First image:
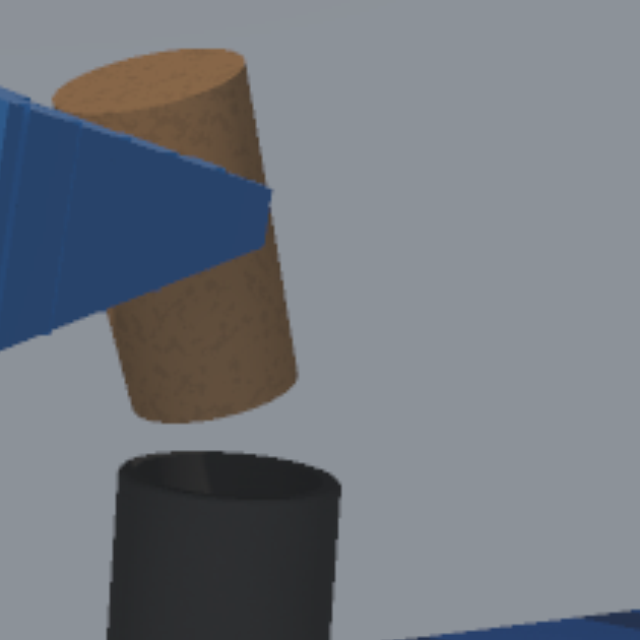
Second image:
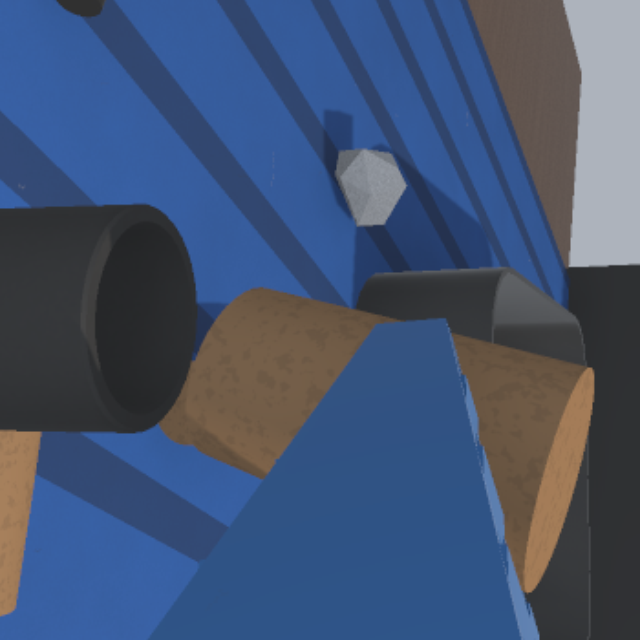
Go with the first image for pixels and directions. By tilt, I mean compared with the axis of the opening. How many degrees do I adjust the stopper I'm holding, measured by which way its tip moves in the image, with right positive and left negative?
-15°
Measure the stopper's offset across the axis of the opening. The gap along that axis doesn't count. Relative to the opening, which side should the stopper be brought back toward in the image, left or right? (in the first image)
Right
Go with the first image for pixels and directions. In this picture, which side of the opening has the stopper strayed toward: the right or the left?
It has strayed toward the left.
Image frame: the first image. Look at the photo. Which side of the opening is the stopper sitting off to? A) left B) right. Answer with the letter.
A
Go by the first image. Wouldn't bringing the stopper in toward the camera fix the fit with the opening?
No
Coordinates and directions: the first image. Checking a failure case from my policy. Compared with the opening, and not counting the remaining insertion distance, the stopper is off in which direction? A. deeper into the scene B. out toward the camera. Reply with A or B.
B
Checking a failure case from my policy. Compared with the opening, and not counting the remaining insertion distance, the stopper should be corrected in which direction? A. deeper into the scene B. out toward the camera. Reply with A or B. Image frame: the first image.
A
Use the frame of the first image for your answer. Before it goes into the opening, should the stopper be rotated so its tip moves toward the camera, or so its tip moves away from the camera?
It should be rotated so its tip moves toward the camera.
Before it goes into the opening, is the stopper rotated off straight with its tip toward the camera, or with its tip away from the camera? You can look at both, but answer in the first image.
It's rotated with its tip away from the camera.
